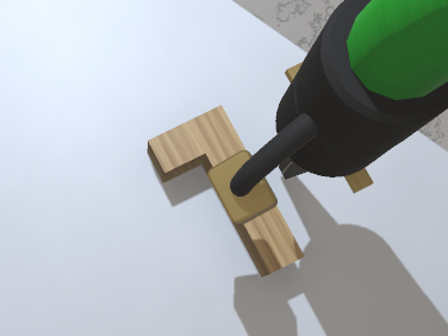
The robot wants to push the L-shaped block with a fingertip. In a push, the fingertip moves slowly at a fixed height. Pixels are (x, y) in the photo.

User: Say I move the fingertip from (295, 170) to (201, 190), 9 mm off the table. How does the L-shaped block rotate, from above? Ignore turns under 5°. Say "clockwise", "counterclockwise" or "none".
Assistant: none

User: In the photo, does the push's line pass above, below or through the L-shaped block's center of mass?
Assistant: Through it
